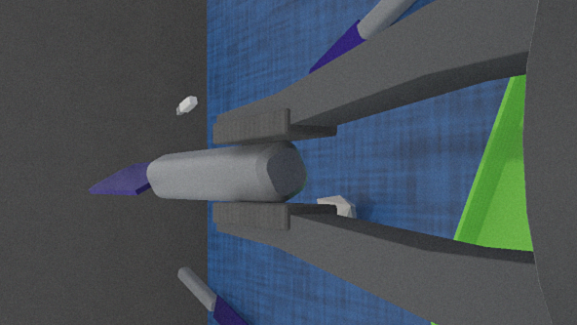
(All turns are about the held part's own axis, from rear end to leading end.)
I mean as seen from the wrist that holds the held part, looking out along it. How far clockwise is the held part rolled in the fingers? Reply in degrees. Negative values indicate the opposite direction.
-28
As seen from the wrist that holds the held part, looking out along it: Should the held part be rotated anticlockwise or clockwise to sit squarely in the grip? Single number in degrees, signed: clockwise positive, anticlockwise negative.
28
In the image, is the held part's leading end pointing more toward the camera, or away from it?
Away
